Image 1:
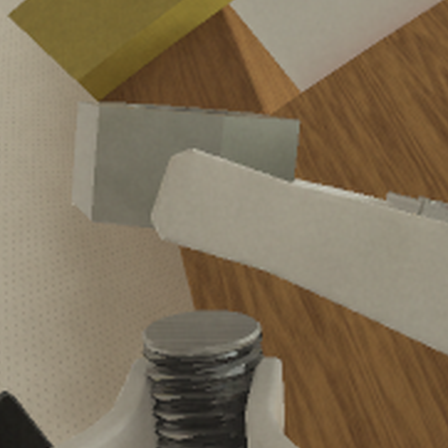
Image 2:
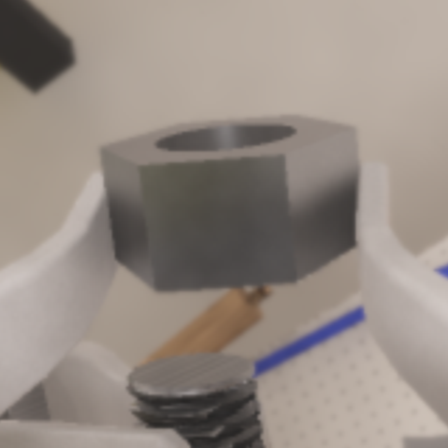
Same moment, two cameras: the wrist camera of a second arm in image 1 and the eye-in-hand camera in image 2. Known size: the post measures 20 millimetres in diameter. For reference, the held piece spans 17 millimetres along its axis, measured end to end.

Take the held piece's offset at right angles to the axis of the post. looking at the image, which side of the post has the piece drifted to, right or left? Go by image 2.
right
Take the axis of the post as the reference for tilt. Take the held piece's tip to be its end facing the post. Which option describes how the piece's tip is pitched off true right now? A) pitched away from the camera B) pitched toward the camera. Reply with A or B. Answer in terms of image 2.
A
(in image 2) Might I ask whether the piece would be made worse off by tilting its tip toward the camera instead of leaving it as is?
No
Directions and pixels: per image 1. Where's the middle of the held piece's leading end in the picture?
(177, 213)
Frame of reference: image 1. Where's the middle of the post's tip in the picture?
(201, 327)
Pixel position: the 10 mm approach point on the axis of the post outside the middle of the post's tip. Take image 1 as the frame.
(196, 267)
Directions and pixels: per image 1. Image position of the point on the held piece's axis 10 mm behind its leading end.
(182, 152)
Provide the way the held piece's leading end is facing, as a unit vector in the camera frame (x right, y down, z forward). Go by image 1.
[-0.11, 0.96, 0.25]
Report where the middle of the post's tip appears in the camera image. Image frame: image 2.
(190, 369)
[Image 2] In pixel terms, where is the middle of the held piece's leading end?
(238, 252)
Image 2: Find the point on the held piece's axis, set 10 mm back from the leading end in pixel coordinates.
(230, 185)
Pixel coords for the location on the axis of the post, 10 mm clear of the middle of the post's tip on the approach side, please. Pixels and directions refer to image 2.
(182, 303)
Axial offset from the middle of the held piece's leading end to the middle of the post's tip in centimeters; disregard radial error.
1.70 cm
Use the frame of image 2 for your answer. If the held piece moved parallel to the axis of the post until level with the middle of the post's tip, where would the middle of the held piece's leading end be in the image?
(249, 365)
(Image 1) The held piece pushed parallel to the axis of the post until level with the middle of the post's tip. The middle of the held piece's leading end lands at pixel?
(184, 313)
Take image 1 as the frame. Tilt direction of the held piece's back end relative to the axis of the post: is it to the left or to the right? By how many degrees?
Right, 7.9°
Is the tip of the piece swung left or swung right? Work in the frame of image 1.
It's swung left.
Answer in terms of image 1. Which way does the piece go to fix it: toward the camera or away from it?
Toward the camera, 8.4 mm.
